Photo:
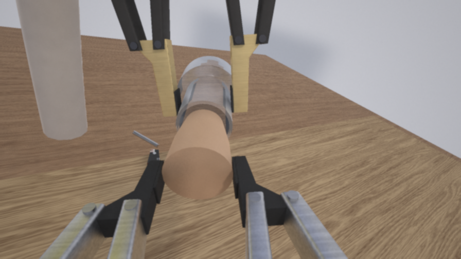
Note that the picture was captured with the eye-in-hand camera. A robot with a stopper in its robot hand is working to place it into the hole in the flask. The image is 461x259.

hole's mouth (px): (204, 126)
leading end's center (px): (203, 126)
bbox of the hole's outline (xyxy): [179, 104, 229, 146]
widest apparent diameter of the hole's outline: 50 px
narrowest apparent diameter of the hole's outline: 42 px
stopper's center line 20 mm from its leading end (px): (201, 144)
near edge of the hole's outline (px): (207, 104)
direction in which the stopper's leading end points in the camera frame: [-0.03, -0.53, 0.85]
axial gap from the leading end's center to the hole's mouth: 0.3 mm
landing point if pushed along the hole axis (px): (204, 126)
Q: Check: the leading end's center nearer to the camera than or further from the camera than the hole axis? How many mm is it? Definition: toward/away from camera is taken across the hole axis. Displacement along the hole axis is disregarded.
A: further, 0.1 mm
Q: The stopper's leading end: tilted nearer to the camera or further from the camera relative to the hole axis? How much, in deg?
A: 0°
